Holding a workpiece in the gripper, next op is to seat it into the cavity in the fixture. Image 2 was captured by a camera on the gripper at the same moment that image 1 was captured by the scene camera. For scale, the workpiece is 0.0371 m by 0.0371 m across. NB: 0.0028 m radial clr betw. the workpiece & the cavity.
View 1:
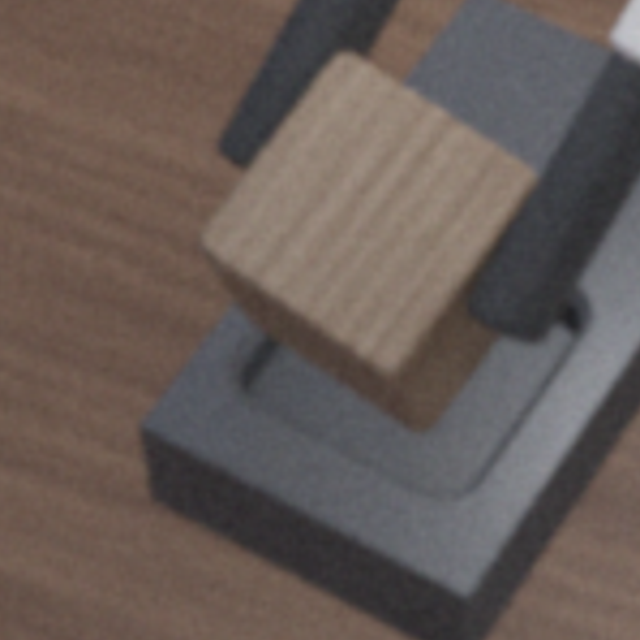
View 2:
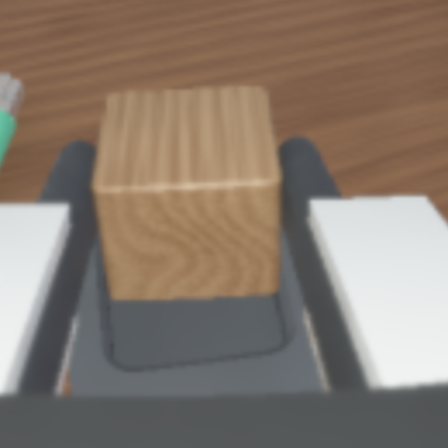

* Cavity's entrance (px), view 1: (410, 341)
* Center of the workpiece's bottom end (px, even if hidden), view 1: (401, 282)
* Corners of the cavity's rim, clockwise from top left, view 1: (367, 192), (592, 303), (455, 500), (224, 380)
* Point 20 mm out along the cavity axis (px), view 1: (408, 268)
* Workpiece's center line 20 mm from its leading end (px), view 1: (378, 236)
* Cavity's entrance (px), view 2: (190, 278)
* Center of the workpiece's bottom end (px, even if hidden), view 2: (193, 243)
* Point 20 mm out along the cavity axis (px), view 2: (189, 237)
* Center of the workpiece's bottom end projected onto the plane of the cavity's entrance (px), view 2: (194, 276)
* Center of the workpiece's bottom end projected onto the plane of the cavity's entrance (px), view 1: (402, 340)
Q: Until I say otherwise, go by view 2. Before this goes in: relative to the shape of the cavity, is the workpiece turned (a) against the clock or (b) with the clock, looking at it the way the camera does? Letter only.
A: b
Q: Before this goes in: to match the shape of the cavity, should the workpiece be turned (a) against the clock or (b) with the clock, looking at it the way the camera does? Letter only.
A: a
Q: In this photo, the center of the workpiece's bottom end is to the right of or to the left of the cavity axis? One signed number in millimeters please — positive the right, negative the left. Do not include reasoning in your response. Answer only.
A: 1.0
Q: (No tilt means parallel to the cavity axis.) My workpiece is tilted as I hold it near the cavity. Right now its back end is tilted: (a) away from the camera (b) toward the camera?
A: a
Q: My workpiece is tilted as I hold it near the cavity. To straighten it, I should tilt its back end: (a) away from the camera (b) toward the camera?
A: b
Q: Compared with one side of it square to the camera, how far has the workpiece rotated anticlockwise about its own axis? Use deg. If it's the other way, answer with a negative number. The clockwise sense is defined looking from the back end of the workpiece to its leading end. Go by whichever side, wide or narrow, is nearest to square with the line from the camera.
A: -2
